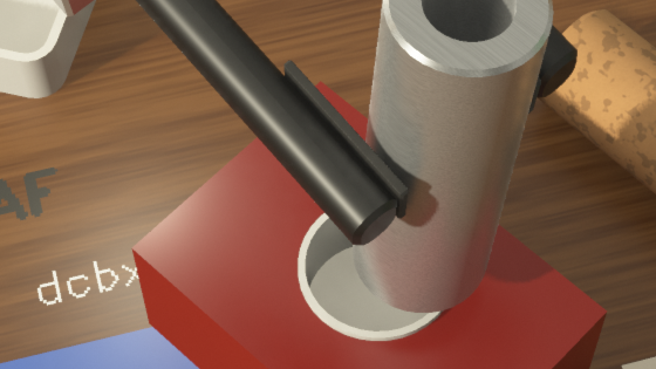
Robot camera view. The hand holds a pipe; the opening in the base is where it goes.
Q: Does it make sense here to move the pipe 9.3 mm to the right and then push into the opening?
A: Not yet. That move goes the wrong way. Tilt the pipe's upper end 3° to the left, pivoting on its lower end. Shift the pipe 9.3 mm to the left. Then push it straight in.
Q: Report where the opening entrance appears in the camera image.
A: [377, 265]
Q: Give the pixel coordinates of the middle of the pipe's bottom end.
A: [420, 251]
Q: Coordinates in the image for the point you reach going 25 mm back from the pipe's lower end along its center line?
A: [431, 195]
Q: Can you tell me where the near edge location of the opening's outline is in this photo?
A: [373, 331]
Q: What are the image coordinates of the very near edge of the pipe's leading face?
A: [417, 312]
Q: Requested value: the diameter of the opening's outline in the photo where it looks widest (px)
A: 145
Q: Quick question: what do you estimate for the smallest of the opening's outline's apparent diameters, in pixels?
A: 129
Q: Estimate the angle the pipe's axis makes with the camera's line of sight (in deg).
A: 29
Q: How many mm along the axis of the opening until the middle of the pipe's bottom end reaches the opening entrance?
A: 8.8 mm
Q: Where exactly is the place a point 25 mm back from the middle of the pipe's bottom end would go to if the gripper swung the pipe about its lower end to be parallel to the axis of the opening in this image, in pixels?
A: [424, 196]
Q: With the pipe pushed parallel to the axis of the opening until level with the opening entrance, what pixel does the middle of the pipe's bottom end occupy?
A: [418, 269]
